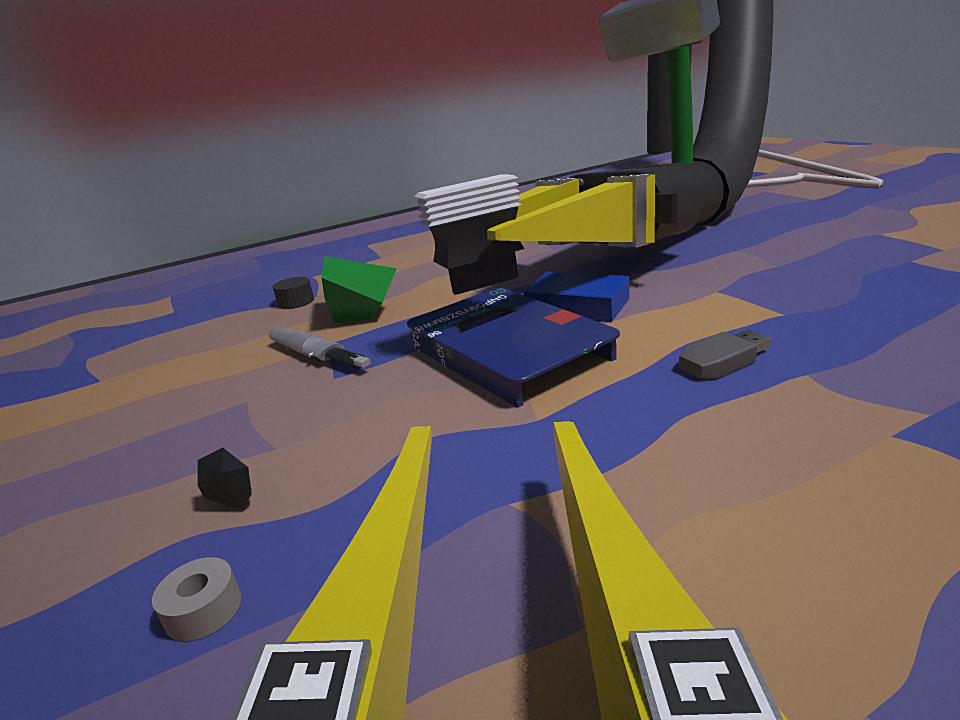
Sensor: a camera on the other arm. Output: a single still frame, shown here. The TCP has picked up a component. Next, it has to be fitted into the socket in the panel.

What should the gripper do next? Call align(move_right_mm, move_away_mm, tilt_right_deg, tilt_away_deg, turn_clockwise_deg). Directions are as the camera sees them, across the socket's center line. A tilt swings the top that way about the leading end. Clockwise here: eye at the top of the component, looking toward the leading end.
align(-1.4, 2.4, 3, -4, -13)
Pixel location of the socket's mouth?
(484, 317)
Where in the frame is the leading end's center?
(483, 284)
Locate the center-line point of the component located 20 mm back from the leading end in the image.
(475, 242)
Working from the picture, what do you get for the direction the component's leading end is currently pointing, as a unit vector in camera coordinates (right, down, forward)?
[0.17, 0.91, 0.38]
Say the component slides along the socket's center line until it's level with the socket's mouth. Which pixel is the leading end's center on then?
(487, 319)
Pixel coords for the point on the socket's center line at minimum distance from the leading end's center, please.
(480, 283)
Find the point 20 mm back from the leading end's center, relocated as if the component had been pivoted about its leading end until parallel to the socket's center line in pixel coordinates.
(478, 242)
